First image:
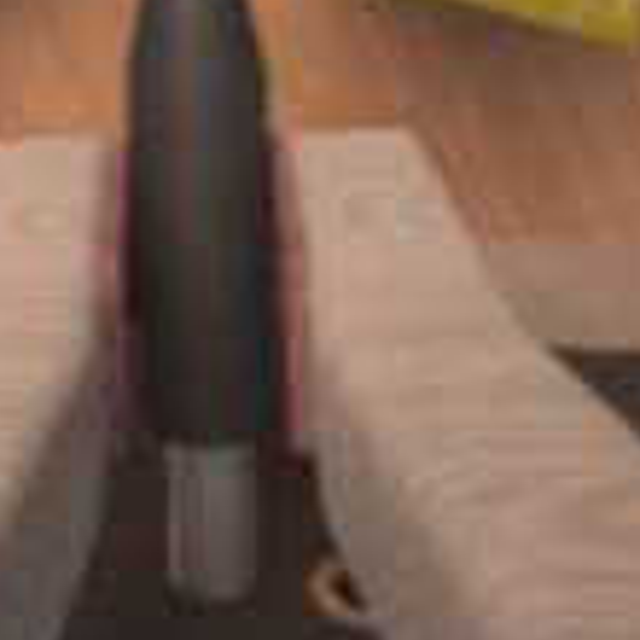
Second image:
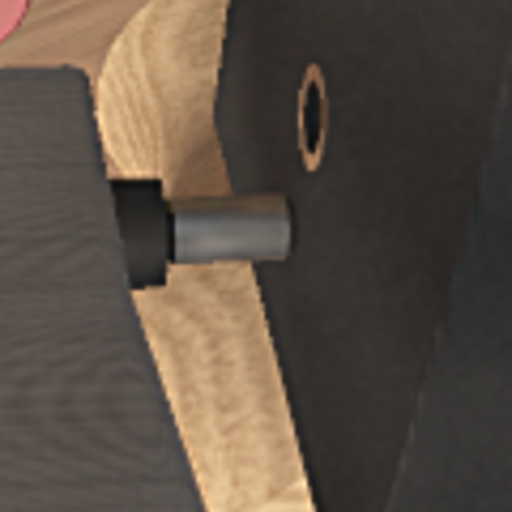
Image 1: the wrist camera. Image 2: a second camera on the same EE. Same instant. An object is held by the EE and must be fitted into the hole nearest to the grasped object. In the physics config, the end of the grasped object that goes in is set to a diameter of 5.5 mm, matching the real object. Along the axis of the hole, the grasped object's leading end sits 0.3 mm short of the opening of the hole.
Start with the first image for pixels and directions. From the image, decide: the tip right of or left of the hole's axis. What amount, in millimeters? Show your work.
Tip at (214, 585), hole at (378, 590)
Gap along the axis ≈ 0.3 mm
Pushed straight in, it lands at (214, 590)
Its miss has a component of 164.0 px left
Scale that way ≈ 15.88 px/mm
Offset = 164.0 / 15.88 = 10.3 mm
Answer: left, 10.3 mm
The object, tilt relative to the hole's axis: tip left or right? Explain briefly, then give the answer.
Tip at (214, 585)
30 mm back along its center line: (197, 112)
If it were straight, that would be at (224, 111)
The difference has a component of 26.2 px left
At about 15.8 px/mm, that's 26.2 / 15.8 = 1.7 mm
Its rear end leans asin(1.7 / 30) = 3° that way, so its tip points right
Answer: right
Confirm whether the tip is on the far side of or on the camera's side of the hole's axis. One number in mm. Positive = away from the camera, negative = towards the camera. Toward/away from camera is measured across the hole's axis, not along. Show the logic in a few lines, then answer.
The first image: tip at (214, 585), hole at (378, 590)
The second image: tip at (291, 226), hole at (312, 117)
Let g be the gap along the axis, d the offset away from the first image's camera, and s the offset to the right in the first image
s ≈ -10.3 mm
In the first image it looks -0.7 mm out along the axis: 0.87 g + 0.49 d + 0.02 s = -0.7
In the second image it looks 9.1 mm across the axis (down is positive): -0.6 d - 0.8 s = 9.1
Solving: g = 0.2 mm, d = -1.4 mm
Answer: -1.4
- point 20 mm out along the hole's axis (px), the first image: (384, 274)
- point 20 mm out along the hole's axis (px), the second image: (62, 112)
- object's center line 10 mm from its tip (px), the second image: (172, 231)
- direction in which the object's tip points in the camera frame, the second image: [1.00, -0.04, 0.06]
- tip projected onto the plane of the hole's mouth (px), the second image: (294, 226)
